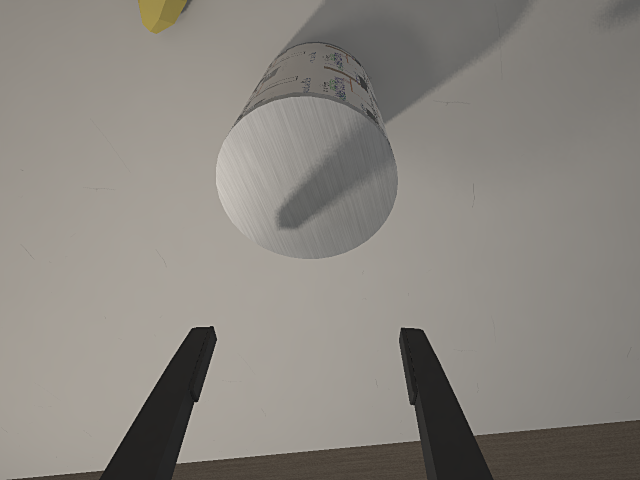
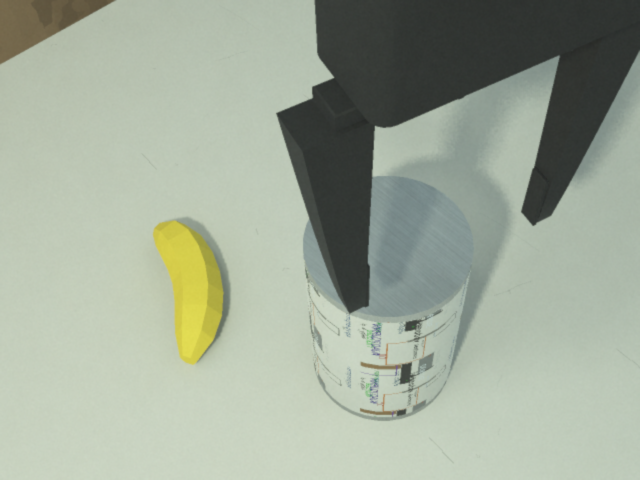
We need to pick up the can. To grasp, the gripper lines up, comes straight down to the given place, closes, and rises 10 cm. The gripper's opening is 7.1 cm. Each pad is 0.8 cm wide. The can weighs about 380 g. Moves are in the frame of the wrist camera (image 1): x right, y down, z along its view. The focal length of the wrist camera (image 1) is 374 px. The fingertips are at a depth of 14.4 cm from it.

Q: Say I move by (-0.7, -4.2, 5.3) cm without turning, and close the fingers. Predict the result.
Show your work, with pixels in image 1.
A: Open fingertips: (230, 228) and (364, 227)
Their height above the table: 8.3 cm
Way in: clear.
The fingers overlap it by 2.7 cm from their tips.
They only catch its edge, so the first finger pushes it aside.
Answer: A finger catches its edge, and pushes it aside.

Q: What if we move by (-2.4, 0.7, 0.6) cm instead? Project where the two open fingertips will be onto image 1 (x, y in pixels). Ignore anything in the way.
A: (161, 346) and (336, 348)
